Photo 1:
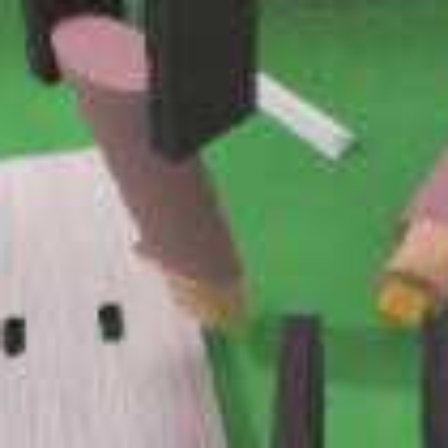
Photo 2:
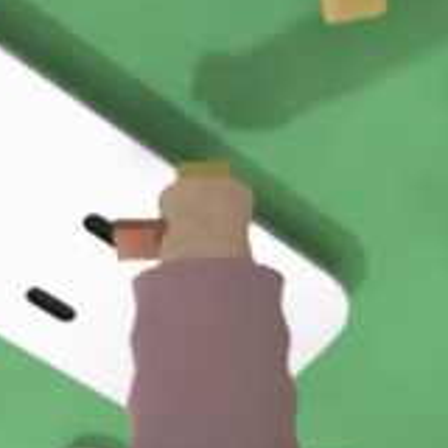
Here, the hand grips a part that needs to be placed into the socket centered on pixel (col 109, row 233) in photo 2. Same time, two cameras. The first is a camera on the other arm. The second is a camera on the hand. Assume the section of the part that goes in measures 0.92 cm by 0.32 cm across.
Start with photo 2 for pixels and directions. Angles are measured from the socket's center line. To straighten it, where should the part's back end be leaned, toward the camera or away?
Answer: It should be leaned toward the camera.
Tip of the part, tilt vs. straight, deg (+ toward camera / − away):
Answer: 16°
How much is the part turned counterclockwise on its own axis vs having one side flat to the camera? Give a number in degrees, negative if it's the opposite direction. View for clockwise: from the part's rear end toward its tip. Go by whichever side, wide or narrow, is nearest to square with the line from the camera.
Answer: -1
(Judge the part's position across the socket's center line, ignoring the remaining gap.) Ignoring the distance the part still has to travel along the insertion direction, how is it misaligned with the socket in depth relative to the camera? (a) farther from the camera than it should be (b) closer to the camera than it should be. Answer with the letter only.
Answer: b
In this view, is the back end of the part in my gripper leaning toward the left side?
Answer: No
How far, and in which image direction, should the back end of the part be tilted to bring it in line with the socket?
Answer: 5° to the left
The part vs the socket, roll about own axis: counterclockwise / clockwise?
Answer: counterclockwise
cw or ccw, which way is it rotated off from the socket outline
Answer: ccw
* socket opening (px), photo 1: (111, 322)
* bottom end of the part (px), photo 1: (220, 317)
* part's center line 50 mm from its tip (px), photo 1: (146, 145)
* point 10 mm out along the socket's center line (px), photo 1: (103, 283)
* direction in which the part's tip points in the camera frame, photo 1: [0.09, 0.63, 0.77]
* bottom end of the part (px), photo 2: (203, 169)
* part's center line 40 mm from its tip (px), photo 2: (211, 377)
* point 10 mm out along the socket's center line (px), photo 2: (102, 264)
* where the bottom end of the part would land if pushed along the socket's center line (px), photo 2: (203, 163)
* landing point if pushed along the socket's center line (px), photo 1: (221, 324)
